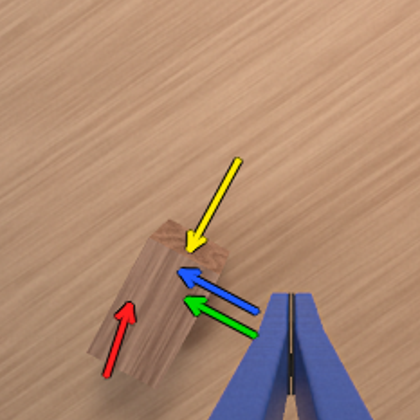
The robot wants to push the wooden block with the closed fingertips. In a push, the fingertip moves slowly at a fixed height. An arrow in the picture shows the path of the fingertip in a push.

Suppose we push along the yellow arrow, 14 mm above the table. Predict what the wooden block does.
It slides along with almost no turn.
